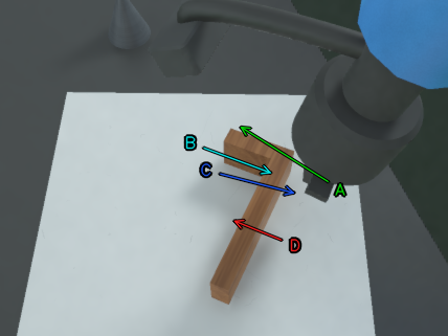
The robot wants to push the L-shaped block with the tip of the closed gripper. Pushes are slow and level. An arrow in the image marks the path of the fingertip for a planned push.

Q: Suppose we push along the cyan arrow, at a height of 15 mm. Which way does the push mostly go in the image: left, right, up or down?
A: right

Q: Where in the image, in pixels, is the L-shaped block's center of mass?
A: (253, 204)

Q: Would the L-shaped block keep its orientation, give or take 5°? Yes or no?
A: No
